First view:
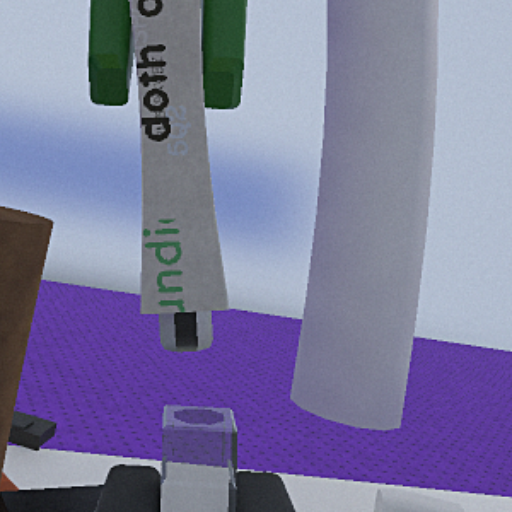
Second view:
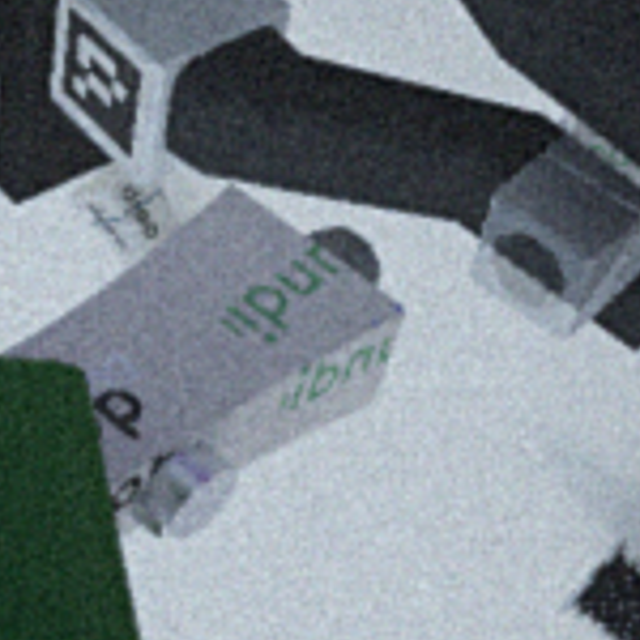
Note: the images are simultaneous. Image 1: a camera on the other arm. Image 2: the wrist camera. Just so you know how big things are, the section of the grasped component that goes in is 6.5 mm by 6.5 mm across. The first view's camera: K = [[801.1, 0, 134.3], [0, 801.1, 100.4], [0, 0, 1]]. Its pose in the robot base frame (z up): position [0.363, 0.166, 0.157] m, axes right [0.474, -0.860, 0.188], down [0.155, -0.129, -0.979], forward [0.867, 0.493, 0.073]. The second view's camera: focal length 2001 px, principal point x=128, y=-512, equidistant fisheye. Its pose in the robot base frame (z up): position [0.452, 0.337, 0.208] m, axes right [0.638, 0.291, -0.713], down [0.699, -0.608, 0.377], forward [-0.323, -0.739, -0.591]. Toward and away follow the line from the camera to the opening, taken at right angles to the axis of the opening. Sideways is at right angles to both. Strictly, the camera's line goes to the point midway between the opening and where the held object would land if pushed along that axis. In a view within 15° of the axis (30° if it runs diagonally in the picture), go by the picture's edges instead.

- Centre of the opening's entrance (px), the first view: x=199, y=416
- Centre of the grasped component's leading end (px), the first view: x=186, y=346
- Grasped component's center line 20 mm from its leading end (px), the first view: x=176, y=184
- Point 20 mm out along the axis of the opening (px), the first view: x=203, y=264
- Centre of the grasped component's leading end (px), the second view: x=350, y=261
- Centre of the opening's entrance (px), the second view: x=527, y=270
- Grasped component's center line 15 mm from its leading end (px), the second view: x=213, y=351
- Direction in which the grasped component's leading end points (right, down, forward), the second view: [0.70, -0.15, 0.70]
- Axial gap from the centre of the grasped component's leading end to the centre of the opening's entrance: 11.0 mm
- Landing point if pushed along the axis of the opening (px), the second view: x=441, y=191
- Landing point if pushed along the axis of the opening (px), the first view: x=184, y=437

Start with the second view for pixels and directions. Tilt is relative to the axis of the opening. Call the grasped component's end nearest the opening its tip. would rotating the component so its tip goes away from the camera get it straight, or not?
no

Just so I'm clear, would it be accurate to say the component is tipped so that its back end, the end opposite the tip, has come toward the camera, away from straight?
Yes

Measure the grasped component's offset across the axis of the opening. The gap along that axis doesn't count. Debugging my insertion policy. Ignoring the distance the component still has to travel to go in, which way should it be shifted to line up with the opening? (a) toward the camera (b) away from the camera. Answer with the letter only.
a

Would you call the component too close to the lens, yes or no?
No
